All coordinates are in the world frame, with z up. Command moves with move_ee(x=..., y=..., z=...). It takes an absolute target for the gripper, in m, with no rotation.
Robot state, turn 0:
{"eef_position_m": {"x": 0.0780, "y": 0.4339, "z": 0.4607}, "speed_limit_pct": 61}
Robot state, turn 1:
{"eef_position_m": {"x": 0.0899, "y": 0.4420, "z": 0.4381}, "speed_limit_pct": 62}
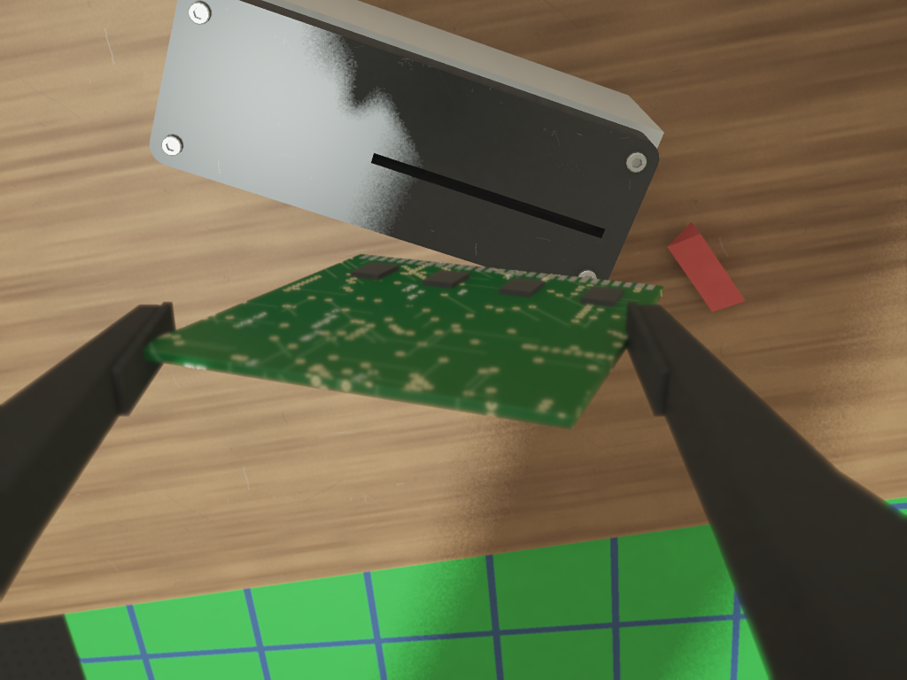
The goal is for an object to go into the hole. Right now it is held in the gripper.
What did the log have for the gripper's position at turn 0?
{"x": 0.0780, "y": 0.4339, "z": 0.4607}
